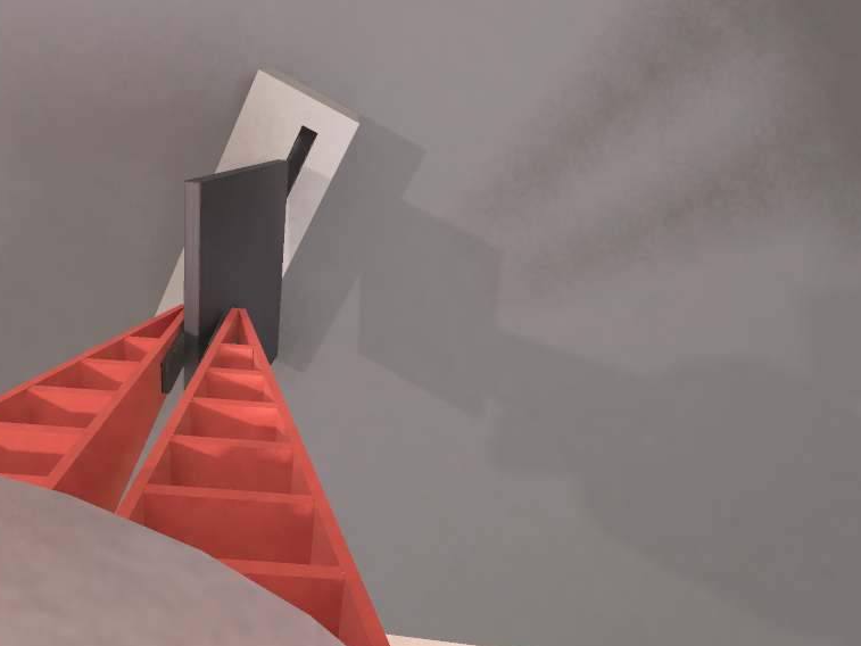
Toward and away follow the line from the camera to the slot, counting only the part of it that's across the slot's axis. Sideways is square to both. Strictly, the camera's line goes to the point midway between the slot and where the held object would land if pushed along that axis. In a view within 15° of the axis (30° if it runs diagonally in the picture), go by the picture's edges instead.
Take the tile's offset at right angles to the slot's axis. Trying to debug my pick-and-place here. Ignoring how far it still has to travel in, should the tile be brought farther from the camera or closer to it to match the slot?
Closer
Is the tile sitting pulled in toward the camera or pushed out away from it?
Pushed out away from the camera, 7.6 mm.
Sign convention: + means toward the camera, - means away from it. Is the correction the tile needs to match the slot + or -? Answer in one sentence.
The correction is +.
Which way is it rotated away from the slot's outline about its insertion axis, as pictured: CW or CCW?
CCW
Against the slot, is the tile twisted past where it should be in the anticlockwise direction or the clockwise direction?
anticlockwise
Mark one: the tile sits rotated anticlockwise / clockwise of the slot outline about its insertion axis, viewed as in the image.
anticlockwise
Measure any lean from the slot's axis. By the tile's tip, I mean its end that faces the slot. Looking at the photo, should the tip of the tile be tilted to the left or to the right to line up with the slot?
To the left.
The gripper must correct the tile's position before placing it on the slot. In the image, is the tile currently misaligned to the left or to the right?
To the right
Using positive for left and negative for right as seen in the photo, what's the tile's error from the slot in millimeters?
-7.2 mm
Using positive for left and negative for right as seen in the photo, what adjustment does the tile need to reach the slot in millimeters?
+7.2 mm
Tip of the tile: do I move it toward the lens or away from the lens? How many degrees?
Toward the lens, 2°
